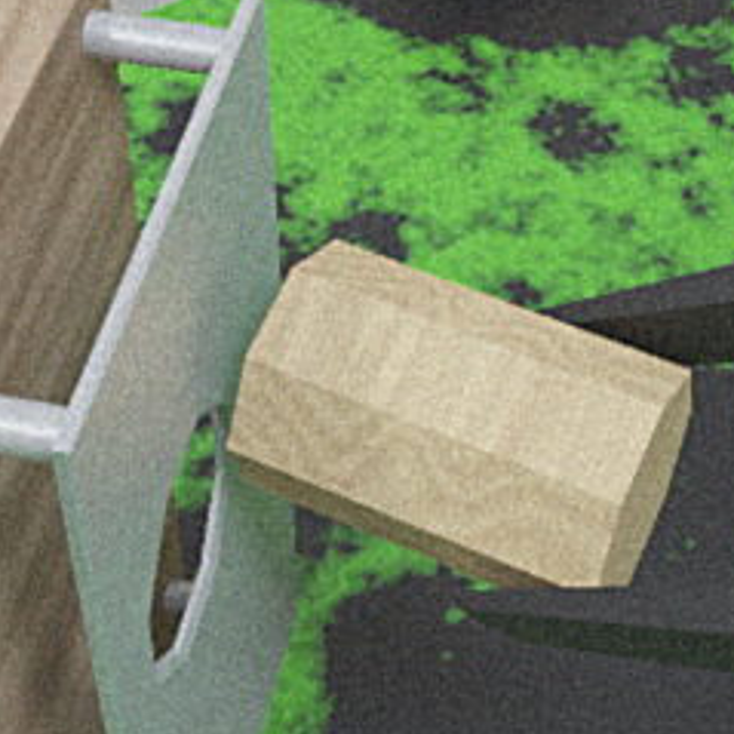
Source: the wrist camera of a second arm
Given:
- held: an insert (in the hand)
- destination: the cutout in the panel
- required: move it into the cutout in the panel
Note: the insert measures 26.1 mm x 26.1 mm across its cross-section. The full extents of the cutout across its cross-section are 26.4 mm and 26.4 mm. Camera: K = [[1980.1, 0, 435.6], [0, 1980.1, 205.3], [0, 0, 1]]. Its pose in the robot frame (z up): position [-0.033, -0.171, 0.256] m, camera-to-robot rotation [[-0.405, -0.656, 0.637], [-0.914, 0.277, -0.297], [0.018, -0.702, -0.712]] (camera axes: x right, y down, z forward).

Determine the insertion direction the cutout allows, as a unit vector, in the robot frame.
[0.58, 0.82, 0.00]
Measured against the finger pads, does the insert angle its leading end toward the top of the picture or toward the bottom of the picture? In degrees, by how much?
13 degrees up
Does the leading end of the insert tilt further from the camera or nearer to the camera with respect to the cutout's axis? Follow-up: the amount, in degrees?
8 degrees further
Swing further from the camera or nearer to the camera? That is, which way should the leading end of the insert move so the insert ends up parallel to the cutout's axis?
Nearer
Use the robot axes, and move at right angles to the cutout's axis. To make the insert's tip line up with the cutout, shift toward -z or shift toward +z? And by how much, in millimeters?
7 mm -z
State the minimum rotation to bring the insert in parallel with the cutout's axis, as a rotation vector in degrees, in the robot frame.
[0, 0, 14]
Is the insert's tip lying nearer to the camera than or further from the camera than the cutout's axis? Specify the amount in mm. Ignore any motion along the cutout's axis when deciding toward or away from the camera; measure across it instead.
6 mm further
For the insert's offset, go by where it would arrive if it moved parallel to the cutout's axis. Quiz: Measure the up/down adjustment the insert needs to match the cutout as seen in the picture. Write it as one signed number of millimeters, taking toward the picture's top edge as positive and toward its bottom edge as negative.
-20 mm
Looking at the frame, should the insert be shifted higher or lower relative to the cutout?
Lower
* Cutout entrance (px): (192, 538)
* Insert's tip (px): (291, 361)
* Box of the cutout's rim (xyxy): [152, 412, 228, 670]
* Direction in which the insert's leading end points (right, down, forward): [-0.90, -0.32, 0.28]
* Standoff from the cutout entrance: 6 mm
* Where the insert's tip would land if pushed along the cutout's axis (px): (239, 352)
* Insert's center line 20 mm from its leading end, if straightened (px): (471, 391)
